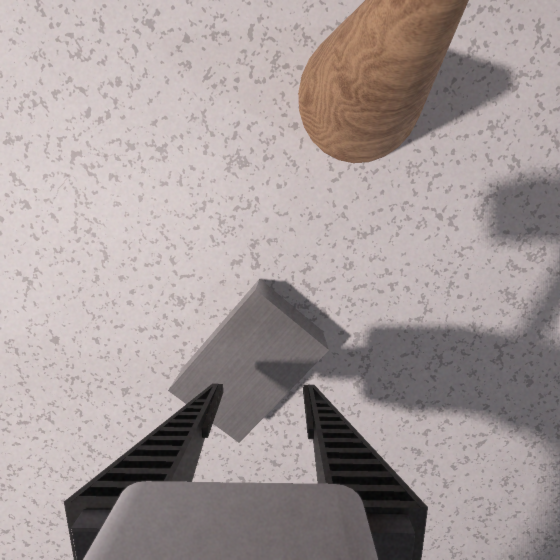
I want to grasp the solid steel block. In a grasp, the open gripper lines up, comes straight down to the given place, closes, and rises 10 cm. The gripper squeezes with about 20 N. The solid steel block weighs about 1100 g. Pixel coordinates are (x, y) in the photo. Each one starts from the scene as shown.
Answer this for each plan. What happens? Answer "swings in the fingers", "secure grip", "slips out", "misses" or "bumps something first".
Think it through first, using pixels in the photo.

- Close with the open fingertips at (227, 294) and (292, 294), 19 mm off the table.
Way in: clear.
The fingers overlap it by 12 mm from their tips.
They meet a corner or a slope.
That's too steep for friction to hold.
Answer: slips out

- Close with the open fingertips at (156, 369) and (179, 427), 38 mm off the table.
Way in: clear.
Between the pads: nothing. They close 7 mm short of it.
Answer: misses
